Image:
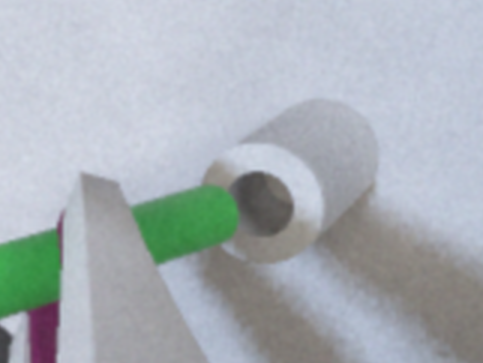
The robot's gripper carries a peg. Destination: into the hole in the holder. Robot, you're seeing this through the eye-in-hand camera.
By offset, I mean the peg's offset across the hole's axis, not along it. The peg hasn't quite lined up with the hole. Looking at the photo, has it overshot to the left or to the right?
It has overshot to the left.
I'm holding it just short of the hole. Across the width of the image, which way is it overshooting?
To the left.
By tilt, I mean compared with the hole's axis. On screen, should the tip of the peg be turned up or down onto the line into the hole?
up
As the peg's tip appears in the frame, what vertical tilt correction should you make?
Tip tilted up
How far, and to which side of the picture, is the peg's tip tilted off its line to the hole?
13° to the right
